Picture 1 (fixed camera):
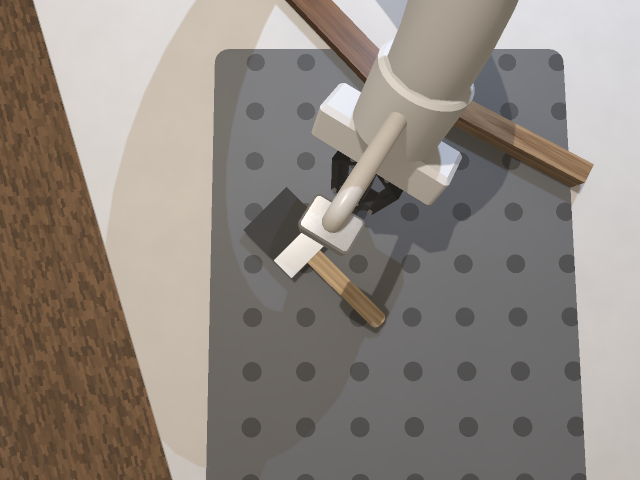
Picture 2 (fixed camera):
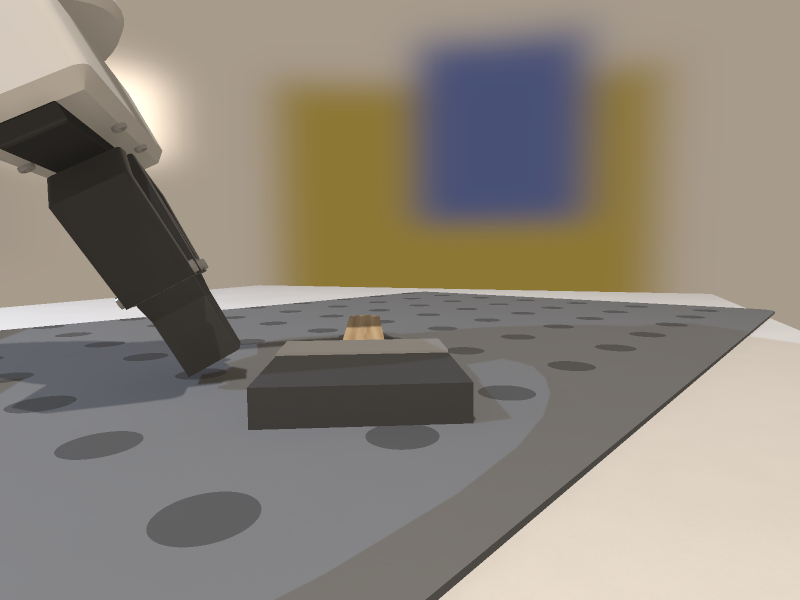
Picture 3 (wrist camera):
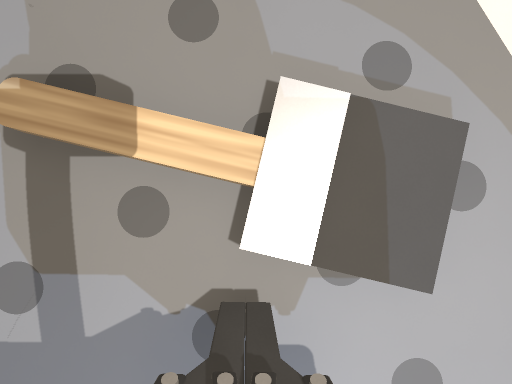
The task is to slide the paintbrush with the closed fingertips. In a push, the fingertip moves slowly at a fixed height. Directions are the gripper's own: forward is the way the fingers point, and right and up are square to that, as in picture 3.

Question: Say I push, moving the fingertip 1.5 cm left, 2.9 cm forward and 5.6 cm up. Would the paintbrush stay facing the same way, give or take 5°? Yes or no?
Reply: No

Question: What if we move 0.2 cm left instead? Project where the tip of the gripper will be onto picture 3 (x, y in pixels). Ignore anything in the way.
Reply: (239, 324)
